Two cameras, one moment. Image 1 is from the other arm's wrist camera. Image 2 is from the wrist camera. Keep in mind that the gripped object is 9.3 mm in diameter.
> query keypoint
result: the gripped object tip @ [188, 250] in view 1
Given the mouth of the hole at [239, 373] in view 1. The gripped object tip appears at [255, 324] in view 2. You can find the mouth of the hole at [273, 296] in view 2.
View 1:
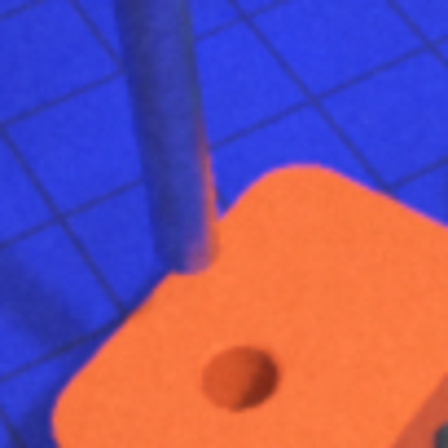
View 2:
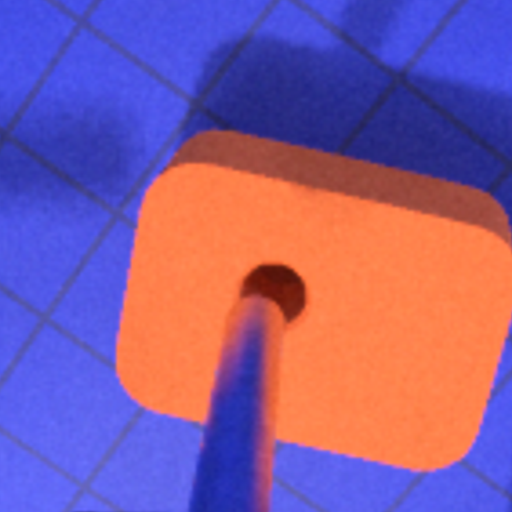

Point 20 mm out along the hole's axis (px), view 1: [225, 294]
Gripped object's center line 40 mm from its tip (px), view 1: [155, 30]
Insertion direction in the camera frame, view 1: [0.00, 0.58, 0.81]
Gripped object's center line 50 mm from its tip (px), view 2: [235, 463]
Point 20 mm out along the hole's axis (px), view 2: [260, 336]
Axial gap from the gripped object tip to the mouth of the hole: 27.8 mm
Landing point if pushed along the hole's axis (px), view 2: [273, 270]
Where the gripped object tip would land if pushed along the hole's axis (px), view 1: [210, 364]
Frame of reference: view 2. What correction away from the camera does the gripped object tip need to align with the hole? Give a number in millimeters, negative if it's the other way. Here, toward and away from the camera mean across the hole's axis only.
4.7
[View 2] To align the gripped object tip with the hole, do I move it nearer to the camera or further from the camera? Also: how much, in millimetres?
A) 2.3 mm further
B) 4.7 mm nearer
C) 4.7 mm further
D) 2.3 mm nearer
C
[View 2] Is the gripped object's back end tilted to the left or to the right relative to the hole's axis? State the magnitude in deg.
Right, 3°
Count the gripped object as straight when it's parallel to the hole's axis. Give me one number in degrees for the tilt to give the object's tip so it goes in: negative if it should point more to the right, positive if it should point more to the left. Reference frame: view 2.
-3°
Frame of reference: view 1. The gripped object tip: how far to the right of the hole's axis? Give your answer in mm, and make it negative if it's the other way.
-4.0
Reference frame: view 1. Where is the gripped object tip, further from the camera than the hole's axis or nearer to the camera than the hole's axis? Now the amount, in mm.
Further, 2.8 mm
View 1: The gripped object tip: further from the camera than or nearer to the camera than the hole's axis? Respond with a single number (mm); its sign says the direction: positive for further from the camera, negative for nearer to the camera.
2.8
